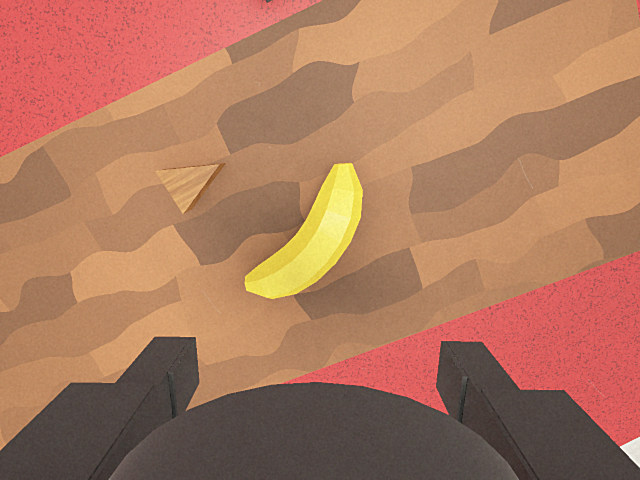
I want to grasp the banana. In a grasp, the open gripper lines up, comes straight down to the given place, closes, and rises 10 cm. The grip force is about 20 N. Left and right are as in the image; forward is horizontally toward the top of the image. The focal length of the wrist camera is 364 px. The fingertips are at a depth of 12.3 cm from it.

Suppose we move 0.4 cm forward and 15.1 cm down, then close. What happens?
It's held firmly, and lifts cleanly.

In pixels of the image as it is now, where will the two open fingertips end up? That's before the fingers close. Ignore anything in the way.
[264, 235] and [375, 237]

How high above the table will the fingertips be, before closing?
0.6 cm

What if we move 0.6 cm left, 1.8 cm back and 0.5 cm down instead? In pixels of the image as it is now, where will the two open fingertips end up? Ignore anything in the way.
[190, 394] and [412, 397]

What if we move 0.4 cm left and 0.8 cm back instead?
[189, 380] and [425, 384]
